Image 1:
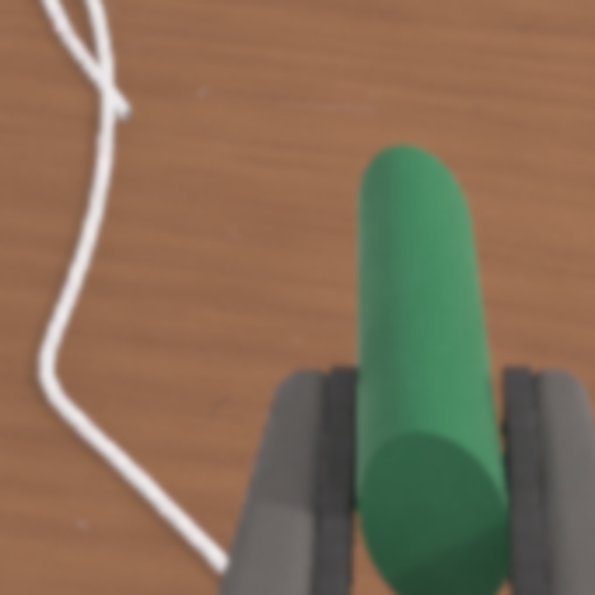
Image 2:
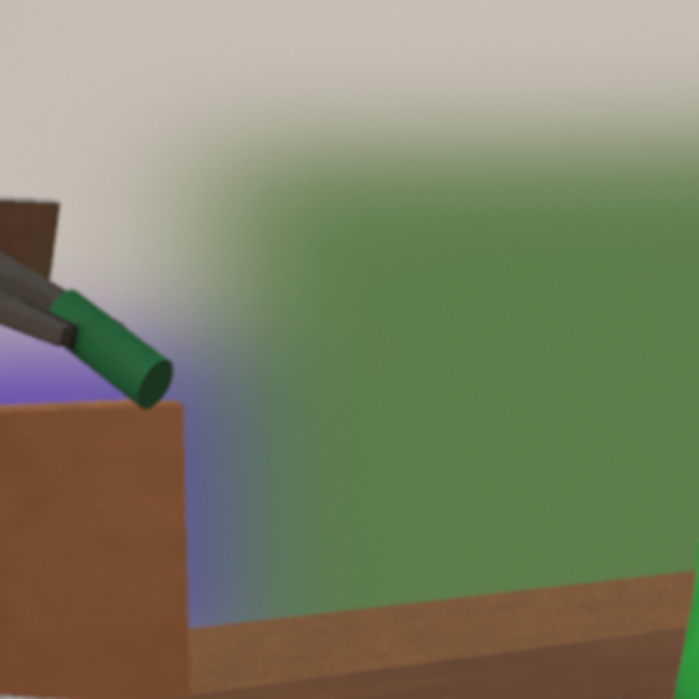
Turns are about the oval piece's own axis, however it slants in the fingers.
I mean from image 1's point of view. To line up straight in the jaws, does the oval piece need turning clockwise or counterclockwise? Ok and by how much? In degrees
clockwise, 15 degrees
